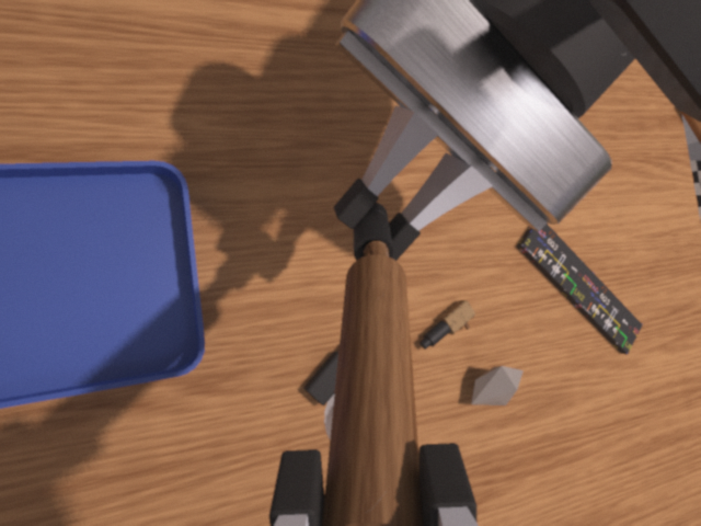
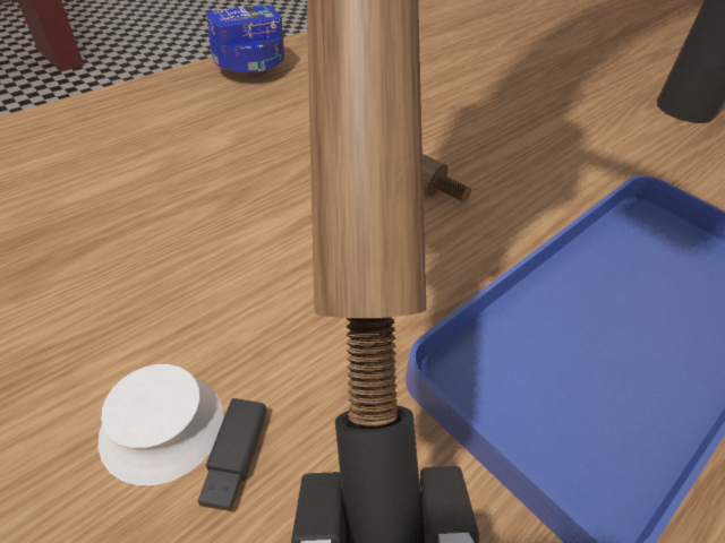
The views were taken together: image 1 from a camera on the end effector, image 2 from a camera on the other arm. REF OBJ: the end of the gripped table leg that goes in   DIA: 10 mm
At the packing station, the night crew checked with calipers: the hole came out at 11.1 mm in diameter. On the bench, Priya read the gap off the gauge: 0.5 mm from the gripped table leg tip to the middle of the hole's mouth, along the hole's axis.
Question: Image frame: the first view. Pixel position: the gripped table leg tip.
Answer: (376, 251)

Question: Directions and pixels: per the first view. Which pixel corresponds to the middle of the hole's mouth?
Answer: (373, 252)

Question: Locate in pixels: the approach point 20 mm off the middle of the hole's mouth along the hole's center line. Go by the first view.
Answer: (375, 281)

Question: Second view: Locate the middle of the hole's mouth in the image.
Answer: (374, 417)

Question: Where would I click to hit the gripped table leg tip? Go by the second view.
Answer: (373, 417)

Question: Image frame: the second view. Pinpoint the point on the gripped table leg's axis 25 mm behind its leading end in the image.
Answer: (369, 292)

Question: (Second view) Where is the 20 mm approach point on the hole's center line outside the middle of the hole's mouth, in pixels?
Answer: (364, 319)

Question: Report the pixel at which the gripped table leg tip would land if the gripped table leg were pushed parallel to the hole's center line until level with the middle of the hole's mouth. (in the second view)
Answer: (373, 420)

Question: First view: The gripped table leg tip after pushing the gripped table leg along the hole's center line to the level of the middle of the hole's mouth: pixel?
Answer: (376, 250)

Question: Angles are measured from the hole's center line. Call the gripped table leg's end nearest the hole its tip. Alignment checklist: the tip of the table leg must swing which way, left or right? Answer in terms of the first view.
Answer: left

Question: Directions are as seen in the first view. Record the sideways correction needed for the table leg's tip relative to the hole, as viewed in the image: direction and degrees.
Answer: Left, 3°

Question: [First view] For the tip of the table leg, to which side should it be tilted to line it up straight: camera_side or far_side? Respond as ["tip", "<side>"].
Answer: ["tip", "camera_side"]

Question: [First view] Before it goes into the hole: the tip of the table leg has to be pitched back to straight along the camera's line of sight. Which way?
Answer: Toward the lens

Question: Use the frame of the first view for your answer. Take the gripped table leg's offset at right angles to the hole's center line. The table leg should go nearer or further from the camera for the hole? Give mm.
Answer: Further, 1 mm.

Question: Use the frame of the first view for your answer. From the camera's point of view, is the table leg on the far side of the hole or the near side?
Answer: The near side

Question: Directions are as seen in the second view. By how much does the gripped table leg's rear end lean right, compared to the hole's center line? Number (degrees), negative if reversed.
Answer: 4

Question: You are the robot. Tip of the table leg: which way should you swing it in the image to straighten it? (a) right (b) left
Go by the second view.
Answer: a
